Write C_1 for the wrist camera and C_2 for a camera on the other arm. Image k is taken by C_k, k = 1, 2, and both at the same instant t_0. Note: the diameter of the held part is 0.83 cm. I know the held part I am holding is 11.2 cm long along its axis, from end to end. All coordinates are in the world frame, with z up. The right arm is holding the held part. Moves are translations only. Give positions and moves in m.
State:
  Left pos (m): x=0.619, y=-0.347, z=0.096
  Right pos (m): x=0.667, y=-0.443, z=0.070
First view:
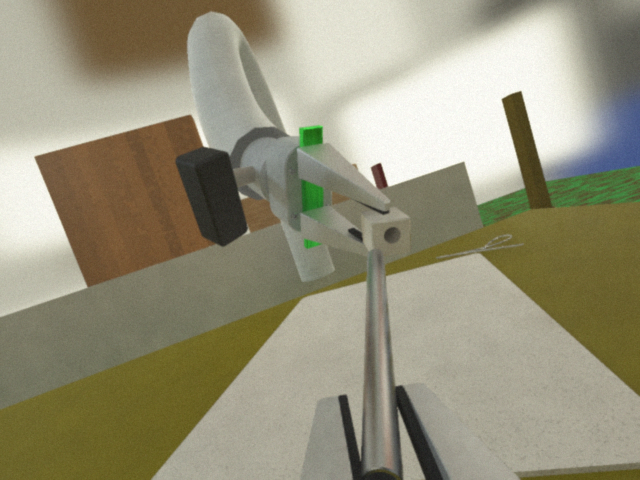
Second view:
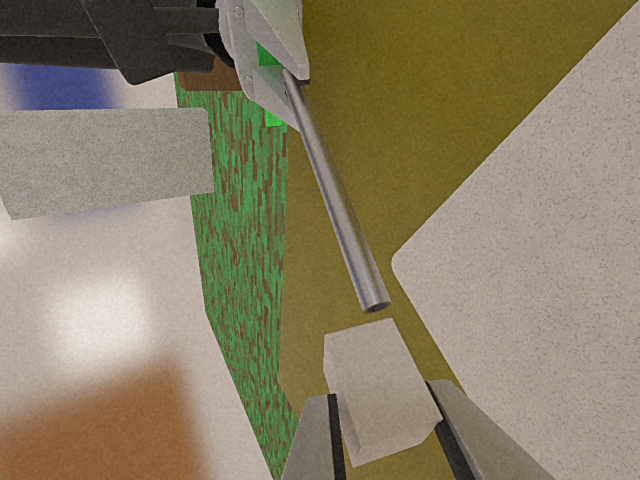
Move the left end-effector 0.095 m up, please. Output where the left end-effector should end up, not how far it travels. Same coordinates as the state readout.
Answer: x=0.619, y=-0.347, z=0.191
